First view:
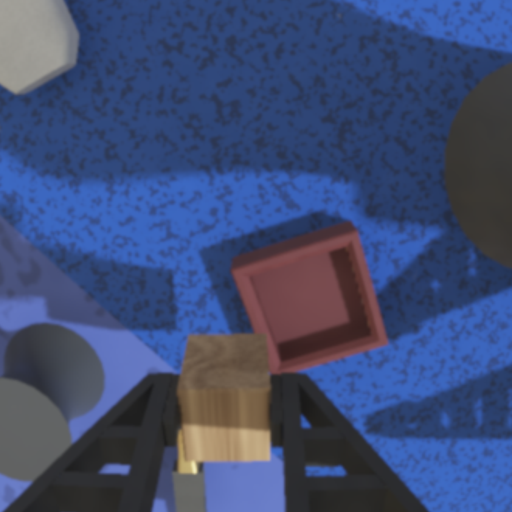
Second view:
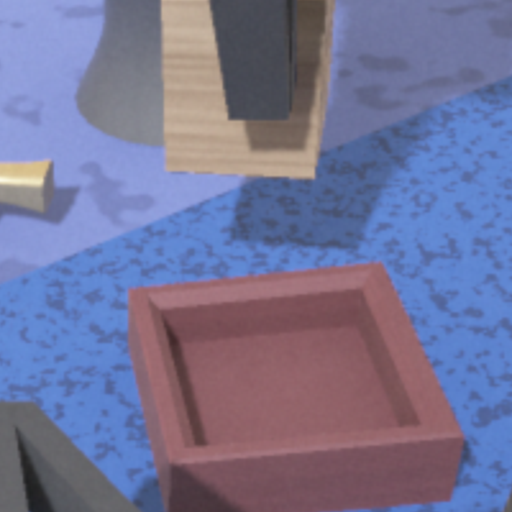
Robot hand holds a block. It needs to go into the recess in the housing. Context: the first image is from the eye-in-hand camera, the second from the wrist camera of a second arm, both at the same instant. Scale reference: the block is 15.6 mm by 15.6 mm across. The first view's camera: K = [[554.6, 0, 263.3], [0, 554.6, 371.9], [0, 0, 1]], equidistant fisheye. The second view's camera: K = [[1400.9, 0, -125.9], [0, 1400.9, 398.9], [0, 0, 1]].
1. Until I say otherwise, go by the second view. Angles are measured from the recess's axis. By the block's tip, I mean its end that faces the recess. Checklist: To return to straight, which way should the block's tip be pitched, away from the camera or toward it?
The tip should be pitched 2.1° toward the camera.

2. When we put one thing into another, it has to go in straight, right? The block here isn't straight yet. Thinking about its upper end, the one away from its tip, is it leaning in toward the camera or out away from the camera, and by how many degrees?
In toward the camera, 2.1 degrees.

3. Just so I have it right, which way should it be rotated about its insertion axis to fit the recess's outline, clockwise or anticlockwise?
Anticlockwise

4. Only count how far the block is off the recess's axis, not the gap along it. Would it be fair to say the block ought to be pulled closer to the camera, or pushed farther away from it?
pulled

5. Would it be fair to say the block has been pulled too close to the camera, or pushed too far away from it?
pushed

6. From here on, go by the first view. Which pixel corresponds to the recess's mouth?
[312, 308]

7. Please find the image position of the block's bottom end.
[228, 367]

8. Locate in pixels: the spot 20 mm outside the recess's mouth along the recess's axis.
[320, 347]

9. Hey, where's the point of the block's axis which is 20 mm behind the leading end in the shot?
[225, 423]

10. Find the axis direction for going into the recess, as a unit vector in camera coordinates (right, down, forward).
[0.01, -0.48, 0.88]

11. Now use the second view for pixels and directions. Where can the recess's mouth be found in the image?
[283, 354]

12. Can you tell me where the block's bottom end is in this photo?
[248, 136]

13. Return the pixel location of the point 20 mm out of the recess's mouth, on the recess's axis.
[297, 200]

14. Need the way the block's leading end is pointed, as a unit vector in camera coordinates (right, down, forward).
[0.16, 0.71, 0.69]

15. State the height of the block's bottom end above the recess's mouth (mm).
15.3 mm

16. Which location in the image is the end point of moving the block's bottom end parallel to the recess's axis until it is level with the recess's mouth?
[241, 248]

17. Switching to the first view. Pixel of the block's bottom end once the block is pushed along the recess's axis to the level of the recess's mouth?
[232, 335]

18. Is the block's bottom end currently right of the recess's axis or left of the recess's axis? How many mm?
left, 18.3 mm
